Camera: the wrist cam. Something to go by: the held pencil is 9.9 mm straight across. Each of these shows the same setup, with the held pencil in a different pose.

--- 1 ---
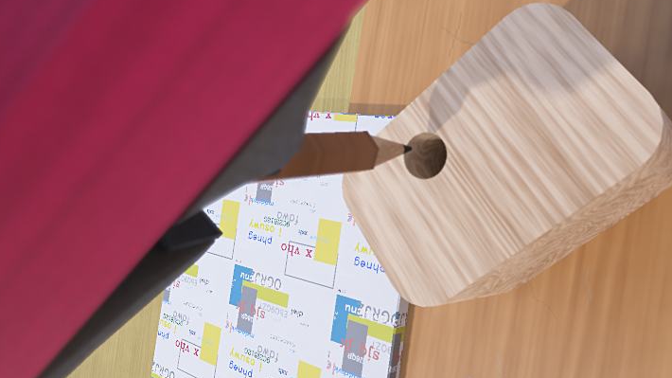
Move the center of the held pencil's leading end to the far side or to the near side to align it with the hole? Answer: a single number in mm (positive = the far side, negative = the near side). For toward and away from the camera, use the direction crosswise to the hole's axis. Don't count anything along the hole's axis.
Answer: -1.4
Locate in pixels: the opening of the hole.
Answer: [424, 155]

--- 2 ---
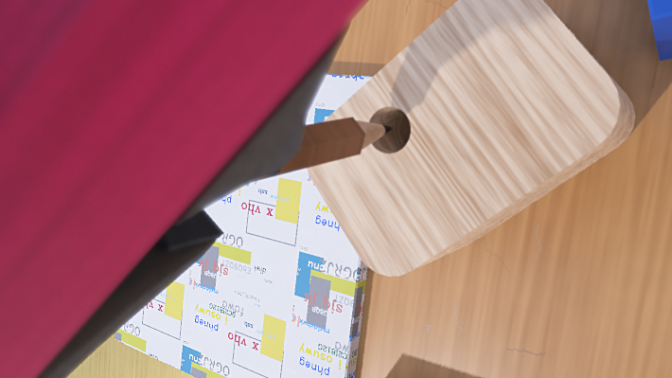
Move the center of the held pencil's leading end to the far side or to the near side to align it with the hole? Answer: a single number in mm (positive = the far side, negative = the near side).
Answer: 0.3
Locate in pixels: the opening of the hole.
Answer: [388, 130]

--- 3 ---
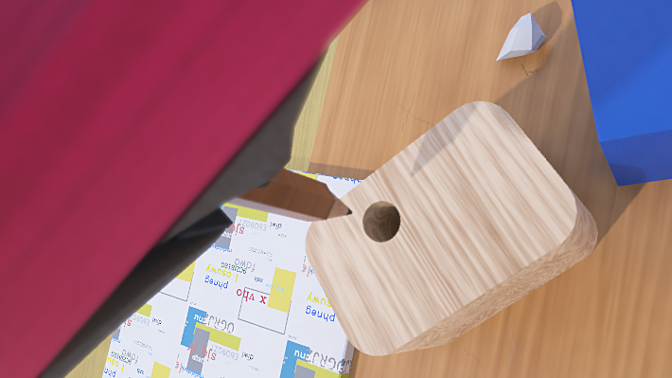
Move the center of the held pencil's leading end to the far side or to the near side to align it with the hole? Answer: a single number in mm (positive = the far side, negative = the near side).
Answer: 0.0
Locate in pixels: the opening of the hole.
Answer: [381, 221]
